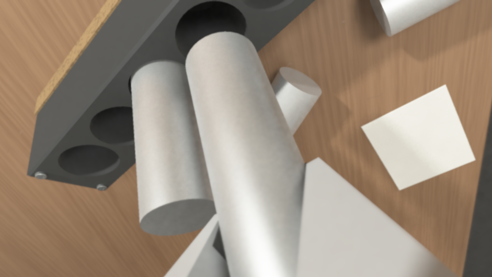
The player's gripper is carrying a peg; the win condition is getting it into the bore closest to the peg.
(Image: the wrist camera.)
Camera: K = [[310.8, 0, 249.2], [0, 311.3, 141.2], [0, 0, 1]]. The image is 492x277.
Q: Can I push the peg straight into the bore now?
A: Yes. It's lined up and straight, so push it straight in.
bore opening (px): (212, 36)
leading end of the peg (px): (222, 63)
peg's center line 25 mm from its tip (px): (236, 109)
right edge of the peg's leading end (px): (256, 52)
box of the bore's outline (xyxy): [175, 0, 247, 65]
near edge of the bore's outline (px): (201, 2)
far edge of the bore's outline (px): (221, 63)
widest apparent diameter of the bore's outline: 74 px
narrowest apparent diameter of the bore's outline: 63 px
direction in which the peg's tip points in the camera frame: [-0.26, -0.79, 0.56]
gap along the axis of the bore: 17.9 mm
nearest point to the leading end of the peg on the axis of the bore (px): (220, 62)
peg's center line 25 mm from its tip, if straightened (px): (236, 109)
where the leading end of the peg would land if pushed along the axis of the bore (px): (213, 36)
